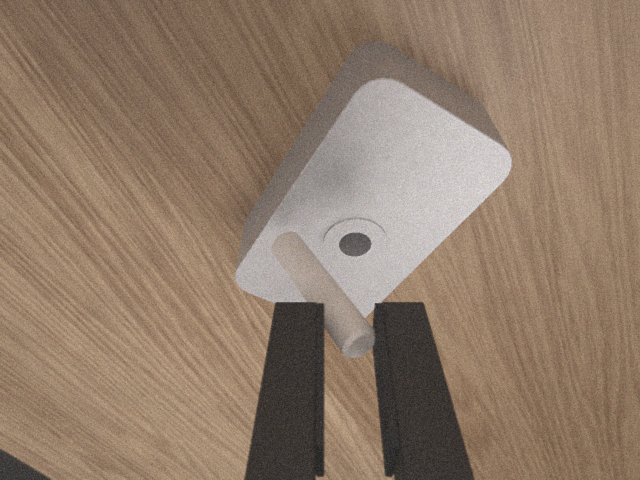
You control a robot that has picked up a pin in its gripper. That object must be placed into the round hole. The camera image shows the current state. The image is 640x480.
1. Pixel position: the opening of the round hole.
[355, 244]

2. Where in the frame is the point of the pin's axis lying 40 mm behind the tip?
[353, 335]

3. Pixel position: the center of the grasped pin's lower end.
[285, 243]

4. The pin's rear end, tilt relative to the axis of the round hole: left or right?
Right

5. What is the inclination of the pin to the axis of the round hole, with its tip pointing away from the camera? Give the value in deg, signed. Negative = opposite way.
4

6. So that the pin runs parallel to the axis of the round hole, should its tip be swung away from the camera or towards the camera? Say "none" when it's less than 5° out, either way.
none

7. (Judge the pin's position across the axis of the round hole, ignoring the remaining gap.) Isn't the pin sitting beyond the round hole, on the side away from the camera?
No

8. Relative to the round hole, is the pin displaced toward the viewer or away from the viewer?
Toward the viewer

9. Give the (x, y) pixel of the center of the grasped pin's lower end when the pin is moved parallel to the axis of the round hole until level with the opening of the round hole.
[286, 224]
